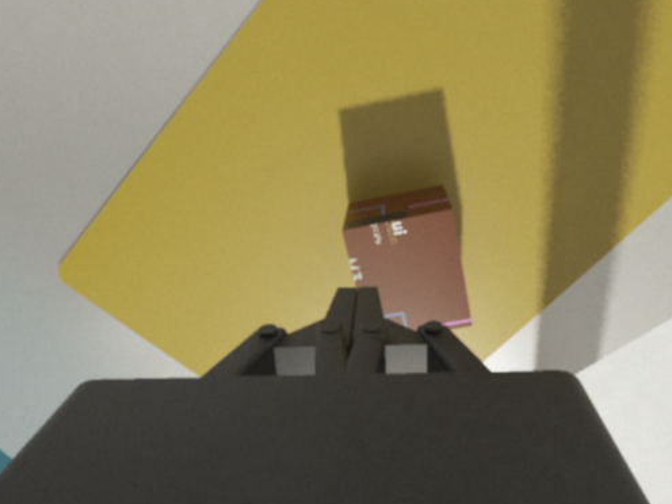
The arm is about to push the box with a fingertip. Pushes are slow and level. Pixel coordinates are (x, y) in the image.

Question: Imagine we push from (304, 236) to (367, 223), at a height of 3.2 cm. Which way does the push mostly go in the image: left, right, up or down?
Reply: right

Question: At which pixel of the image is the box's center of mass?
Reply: (407, 262)

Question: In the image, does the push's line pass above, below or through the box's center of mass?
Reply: Above it

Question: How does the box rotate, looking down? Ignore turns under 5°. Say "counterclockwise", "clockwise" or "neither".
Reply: clockwise
